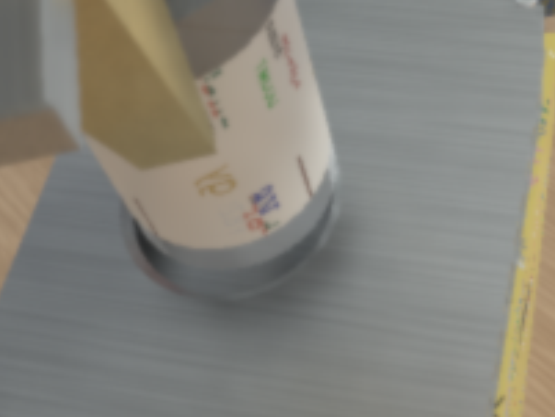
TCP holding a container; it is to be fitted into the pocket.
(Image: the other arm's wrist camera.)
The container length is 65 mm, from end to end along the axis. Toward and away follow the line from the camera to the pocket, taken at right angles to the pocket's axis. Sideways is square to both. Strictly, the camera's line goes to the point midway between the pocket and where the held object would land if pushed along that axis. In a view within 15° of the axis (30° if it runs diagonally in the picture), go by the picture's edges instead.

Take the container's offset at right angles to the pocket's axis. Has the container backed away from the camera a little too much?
No
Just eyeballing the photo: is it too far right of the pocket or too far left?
It's too far right.
